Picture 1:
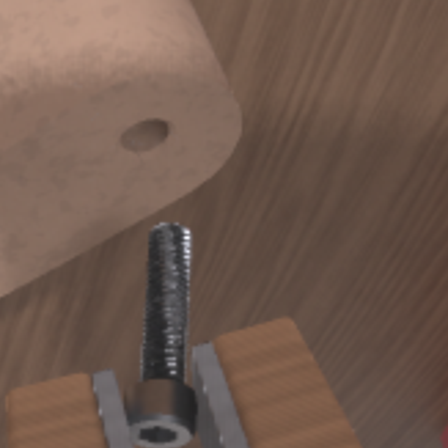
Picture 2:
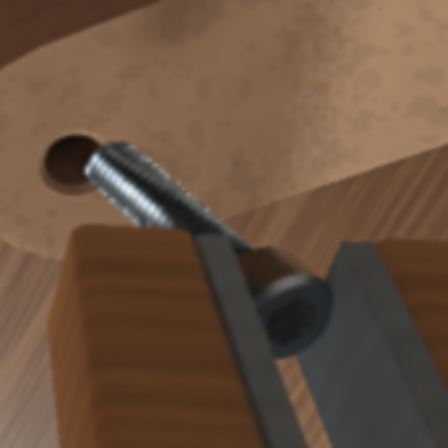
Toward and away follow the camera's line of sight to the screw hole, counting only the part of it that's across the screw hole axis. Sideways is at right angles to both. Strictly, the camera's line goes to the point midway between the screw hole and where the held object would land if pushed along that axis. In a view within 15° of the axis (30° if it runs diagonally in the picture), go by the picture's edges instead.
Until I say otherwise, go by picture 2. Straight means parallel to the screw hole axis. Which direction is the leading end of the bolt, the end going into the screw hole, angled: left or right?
left
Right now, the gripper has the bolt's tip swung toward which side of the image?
Left
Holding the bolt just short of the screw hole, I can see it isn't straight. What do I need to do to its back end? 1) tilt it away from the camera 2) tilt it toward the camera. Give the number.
2
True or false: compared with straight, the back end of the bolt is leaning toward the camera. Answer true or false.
false
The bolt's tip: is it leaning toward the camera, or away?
toward
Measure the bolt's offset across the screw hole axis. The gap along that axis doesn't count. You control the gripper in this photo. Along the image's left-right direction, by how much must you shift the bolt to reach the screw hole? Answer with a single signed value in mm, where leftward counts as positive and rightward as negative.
+2 mm
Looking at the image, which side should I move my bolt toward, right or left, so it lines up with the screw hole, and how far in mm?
Left, 2 mm
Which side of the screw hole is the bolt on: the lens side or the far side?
the lens side
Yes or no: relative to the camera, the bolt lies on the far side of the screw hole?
No
